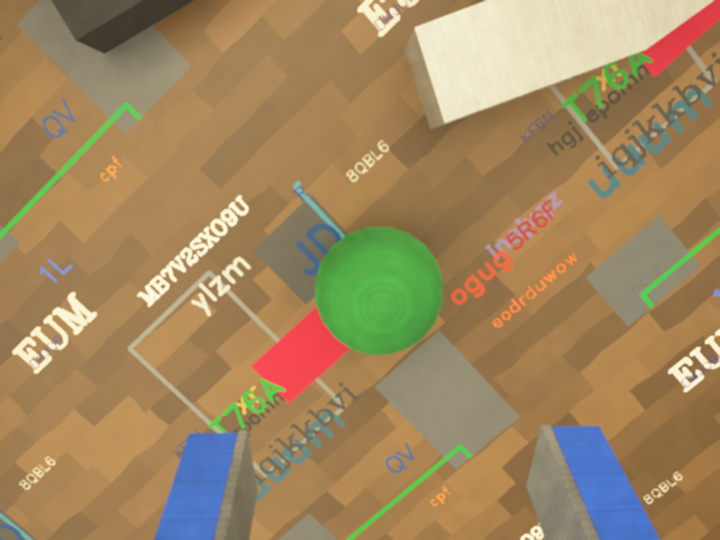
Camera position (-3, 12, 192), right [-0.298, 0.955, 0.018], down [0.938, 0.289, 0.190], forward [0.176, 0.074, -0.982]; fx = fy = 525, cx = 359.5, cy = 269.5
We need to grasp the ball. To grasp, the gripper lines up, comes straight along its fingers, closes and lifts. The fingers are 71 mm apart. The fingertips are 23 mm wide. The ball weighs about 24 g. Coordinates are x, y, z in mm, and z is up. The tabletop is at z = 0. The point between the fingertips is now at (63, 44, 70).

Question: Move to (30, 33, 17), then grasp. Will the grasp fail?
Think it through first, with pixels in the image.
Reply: Open fingertips: (274, 282) and (483, 279)
Their height above the table: 17 mm
Way in: clear.
The fingers overlap it by 26 mm from their tips.
Width at the pads: 41 mm
Once gripped, the pads press on it head-on.
Weight: about 24 g
Center of mass: (378, 290)
The pads can hold that.
Answer: No
